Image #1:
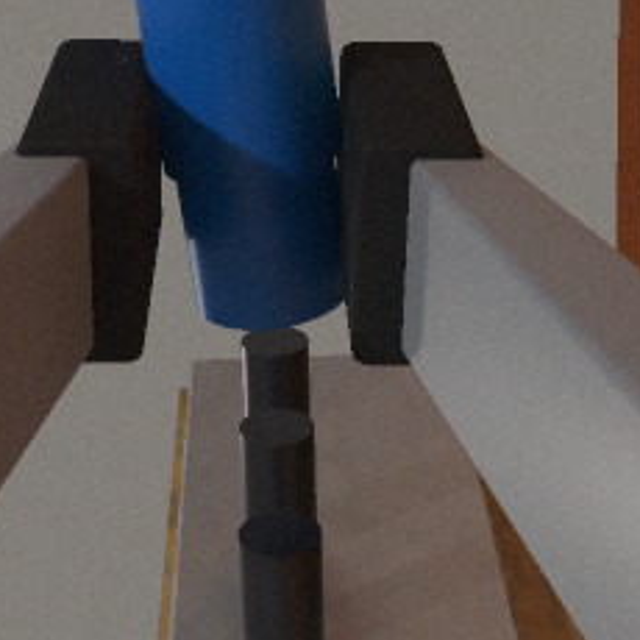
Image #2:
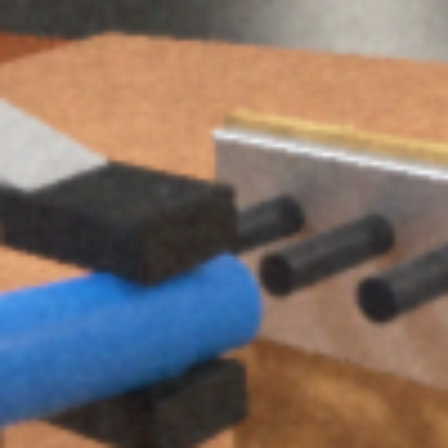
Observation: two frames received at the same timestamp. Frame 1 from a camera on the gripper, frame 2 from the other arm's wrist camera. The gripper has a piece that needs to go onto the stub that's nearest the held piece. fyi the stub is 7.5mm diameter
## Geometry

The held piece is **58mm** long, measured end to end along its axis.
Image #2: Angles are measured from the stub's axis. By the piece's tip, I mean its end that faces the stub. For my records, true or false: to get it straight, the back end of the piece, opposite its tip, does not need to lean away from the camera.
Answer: False

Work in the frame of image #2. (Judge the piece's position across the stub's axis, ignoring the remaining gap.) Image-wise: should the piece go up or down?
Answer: Up

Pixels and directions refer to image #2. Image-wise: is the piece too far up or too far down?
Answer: Too far down

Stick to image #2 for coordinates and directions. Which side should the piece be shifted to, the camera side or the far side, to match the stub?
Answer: The far side, 1.0 mm.

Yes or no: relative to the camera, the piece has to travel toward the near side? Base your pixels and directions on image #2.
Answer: No

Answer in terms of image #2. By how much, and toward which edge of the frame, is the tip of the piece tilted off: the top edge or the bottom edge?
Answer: 5° toward the bottom edge

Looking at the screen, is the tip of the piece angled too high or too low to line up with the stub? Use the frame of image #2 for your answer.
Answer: Too low
